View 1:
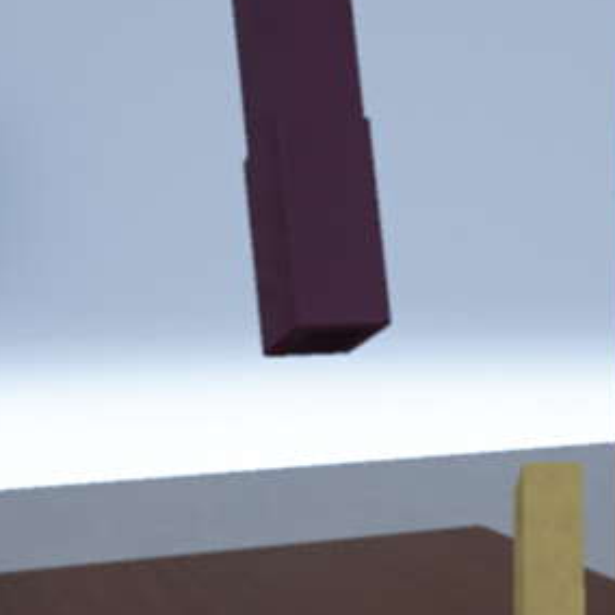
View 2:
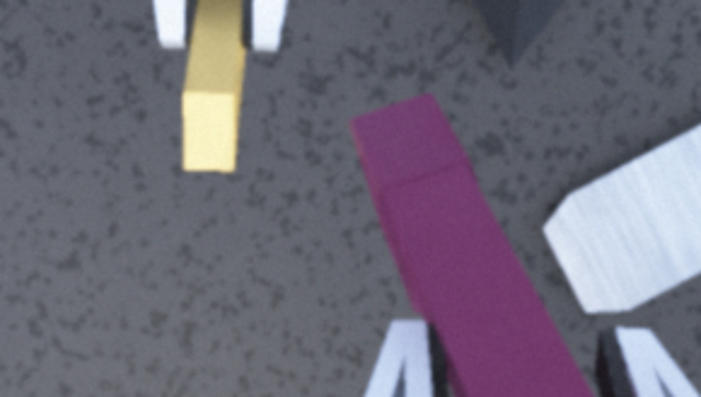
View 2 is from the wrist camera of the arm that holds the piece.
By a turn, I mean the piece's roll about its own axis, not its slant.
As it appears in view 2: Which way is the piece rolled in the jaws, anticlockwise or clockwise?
Anticlockwise
